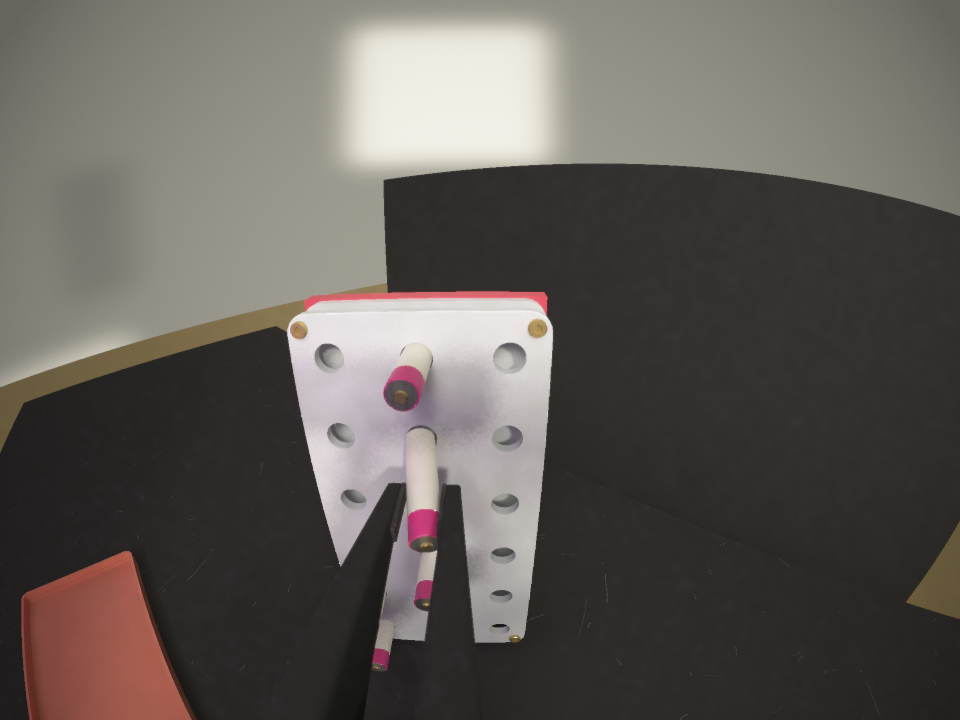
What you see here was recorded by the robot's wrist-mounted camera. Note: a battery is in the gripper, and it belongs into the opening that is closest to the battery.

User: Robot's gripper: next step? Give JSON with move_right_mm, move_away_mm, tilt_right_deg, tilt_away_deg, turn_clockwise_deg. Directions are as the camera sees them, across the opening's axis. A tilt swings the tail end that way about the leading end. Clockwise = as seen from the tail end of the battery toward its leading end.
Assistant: {"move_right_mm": 0.8, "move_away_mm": 2.6, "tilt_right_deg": -12, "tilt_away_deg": -12, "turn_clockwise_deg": 0}

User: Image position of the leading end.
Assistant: [419, 437]

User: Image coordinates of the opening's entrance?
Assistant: [421, 438]

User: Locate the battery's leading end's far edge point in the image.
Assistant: [416, 447]

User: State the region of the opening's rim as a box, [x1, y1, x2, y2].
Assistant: [406, 425, 437, 451]

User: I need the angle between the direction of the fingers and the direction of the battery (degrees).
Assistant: 17

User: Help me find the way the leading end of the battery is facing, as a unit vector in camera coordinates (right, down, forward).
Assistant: [-0.15, -0.57, 0.81]

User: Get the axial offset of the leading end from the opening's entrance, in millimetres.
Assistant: 4.1

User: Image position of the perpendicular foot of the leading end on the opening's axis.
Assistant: [420, 444]

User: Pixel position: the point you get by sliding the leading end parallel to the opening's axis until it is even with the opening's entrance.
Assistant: [421, 432]

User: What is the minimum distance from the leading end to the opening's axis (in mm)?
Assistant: 2.7
